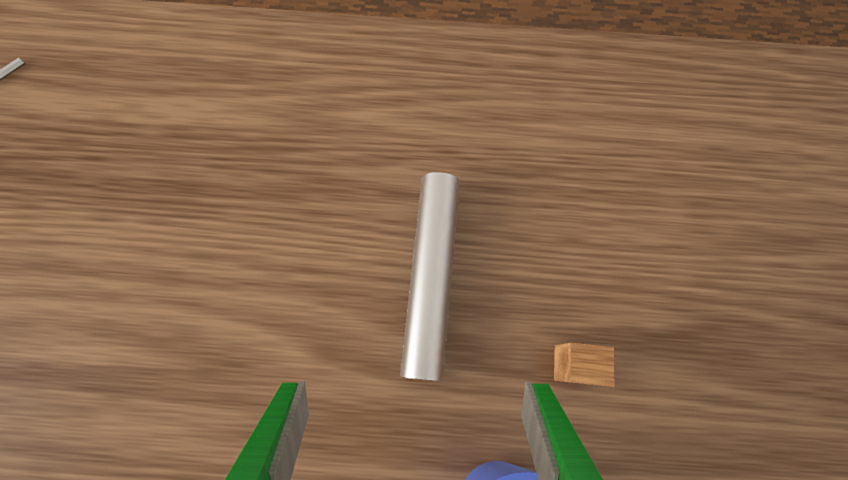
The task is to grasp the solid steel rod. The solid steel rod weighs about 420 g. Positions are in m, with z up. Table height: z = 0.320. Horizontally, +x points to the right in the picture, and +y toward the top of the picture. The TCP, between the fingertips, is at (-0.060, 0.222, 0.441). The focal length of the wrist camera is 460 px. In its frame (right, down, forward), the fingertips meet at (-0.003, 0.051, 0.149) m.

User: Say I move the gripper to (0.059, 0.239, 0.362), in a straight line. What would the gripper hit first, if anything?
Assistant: Nothing
